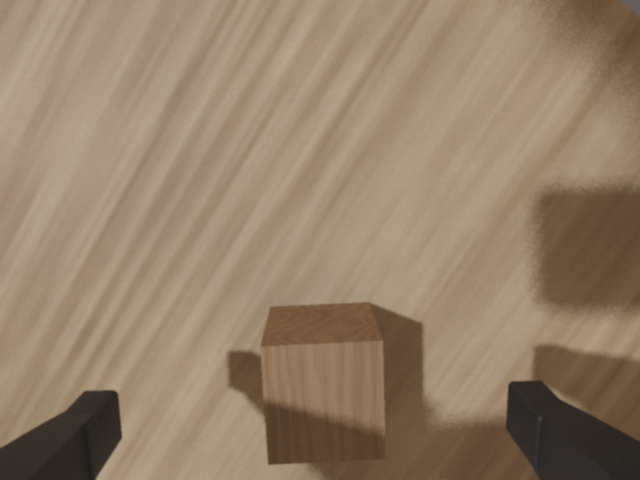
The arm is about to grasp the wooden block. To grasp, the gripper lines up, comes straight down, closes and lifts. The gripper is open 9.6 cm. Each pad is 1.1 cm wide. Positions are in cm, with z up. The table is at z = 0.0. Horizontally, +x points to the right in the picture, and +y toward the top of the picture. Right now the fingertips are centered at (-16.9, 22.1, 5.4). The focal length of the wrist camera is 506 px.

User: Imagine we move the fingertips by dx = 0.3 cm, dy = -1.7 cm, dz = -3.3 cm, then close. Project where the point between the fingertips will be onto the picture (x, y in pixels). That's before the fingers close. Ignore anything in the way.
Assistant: (323, 407)

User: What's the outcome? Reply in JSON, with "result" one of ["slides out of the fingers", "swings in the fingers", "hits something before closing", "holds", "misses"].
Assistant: {"result": "holds"}

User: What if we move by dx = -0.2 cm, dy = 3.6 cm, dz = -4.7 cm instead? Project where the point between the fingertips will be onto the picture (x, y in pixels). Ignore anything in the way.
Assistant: (307, 236)
